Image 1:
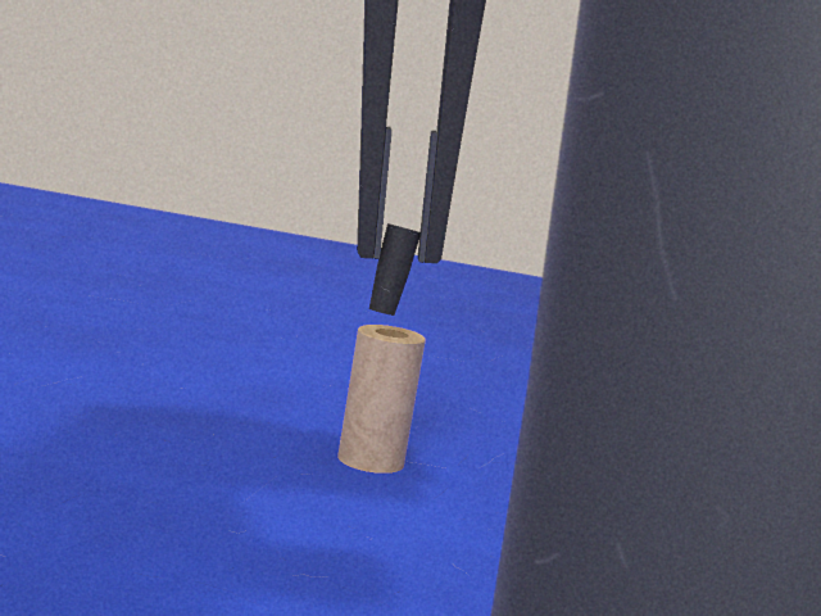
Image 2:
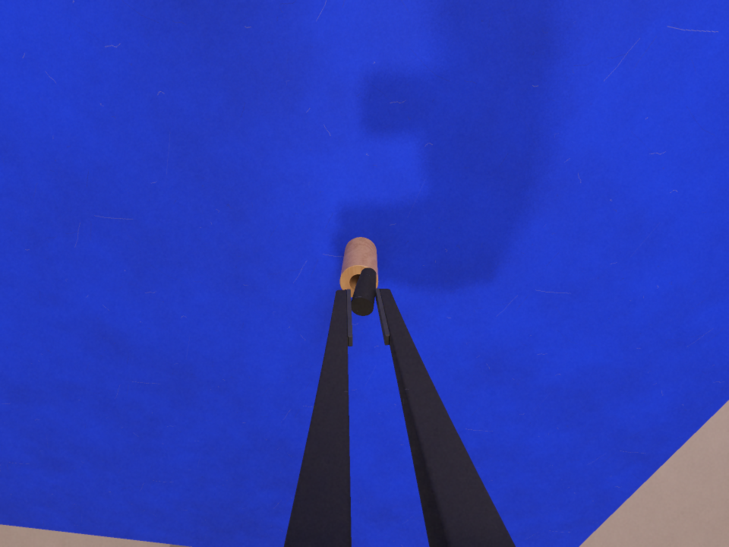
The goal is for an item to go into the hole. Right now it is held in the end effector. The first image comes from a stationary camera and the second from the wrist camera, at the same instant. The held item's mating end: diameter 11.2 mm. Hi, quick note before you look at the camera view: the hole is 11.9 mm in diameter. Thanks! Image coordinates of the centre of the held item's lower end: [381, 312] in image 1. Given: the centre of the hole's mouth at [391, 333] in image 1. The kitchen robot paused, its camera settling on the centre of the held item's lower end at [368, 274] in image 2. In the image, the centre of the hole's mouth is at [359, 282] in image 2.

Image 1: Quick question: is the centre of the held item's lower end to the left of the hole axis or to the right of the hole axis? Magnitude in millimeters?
Left, 4.7 mm
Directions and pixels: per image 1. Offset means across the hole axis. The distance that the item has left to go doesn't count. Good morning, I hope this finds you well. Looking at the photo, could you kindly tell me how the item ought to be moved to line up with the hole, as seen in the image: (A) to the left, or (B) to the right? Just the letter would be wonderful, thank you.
B
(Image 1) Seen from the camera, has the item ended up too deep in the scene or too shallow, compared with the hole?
Too shallow
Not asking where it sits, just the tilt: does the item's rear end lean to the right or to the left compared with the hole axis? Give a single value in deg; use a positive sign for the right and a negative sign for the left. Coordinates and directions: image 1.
6
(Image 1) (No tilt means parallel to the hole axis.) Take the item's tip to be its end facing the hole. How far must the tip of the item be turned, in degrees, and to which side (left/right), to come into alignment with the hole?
6 degrees, right
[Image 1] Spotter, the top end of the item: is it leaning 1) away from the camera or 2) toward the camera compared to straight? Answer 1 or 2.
1
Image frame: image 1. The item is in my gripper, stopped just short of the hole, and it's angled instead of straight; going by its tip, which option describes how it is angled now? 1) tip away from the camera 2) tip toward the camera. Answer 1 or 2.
2
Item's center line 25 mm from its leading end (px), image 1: [400, 240]
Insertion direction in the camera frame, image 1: [-0.16, 0.97, 0.20]
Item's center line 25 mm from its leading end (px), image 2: [363, 301]
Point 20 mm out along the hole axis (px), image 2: [358, 299]
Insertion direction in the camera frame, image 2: [0.03, -0.46, 0.89]
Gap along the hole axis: 9.2 mm
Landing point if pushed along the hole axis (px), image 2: [368, 267]
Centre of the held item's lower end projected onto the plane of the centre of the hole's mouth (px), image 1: [377, 338]
